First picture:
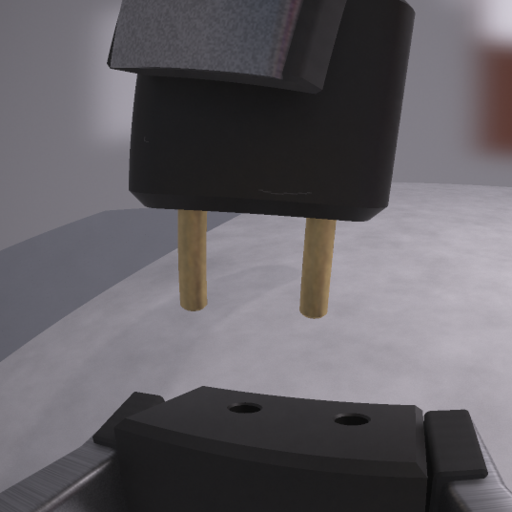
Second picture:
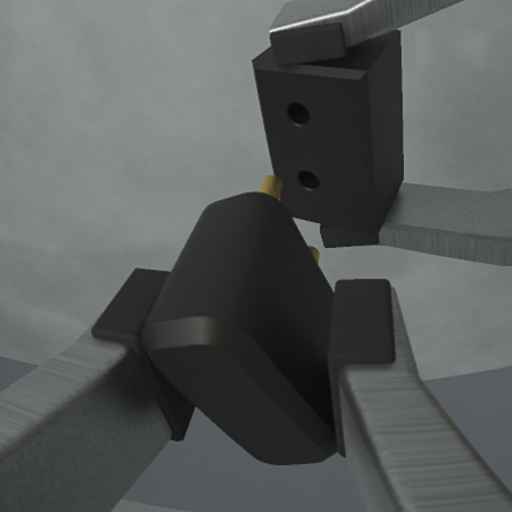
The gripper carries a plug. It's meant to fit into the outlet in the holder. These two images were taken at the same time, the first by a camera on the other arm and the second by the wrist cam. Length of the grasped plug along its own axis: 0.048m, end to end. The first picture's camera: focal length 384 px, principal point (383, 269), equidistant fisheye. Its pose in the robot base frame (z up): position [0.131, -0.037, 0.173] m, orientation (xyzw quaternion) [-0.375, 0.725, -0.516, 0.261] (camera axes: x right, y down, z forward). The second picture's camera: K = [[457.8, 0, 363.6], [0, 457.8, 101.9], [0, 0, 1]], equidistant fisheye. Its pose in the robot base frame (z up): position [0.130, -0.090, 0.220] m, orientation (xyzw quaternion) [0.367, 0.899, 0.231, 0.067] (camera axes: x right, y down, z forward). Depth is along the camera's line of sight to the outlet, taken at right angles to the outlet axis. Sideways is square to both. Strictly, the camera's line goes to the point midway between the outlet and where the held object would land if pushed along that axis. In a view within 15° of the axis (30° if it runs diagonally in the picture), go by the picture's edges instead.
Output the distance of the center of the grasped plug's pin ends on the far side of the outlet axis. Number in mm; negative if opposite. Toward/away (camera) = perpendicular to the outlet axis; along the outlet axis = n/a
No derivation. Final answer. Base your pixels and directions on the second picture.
1.6
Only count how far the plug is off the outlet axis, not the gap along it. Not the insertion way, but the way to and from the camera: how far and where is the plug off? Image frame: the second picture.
1.6 mm too far from the camera
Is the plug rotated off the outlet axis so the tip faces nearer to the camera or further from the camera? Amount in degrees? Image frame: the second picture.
18° further
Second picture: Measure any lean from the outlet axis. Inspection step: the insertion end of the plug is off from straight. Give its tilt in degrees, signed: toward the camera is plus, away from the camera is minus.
-18°
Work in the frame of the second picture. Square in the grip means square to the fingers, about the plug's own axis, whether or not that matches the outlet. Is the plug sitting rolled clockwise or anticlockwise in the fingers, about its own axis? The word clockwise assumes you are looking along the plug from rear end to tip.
Anticlockwise
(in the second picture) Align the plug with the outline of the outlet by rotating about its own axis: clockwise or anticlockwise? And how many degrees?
18° clockwise
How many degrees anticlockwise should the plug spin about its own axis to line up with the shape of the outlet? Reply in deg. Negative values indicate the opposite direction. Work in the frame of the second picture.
-18
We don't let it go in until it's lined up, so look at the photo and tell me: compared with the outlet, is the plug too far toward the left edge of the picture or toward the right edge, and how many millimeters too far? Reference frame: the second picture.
Toward the right edge, 7.4 mm
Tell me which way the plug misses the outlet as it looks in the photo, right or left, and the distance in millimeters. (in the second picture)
Right, 7.4 millimeters
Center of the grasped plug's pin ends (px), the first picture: (252, 310)
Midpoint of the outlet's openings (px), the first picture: (295, 414)
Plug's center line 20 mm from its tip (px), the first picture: (258, 179)
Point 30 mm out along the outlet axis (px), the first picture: (298, 234)
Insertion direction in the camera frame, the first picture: [-0.03, 1.00, -0.06]
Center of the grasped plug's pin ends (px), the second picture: (291, 219)
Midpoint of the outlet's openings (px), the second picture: (303, 149)
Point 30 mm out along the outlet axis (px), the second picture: (235, 233)
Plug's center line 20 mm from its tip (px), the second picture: (276, 283)
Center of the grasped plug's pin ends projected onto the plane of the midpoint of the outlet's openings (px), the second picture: (324, 171)
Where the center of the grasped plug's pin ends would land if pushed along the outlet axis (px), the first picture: (254, 419)
